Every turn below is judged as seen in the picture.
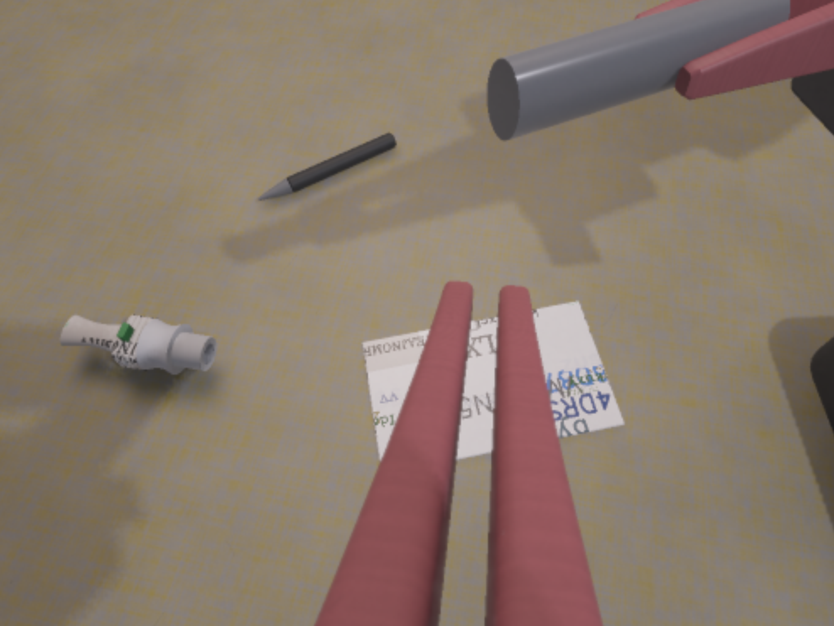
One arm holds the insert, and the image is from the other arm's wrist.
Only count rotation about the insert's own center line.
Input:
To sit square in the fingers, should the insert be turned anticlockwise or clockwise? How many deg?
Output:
anticlockwise, 15°

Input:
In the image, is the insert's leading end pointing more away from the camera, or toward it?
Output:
toward

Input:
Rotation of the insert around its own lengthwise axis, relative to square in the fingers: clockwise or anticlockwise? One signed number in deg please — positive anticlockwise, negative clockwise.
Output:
-15
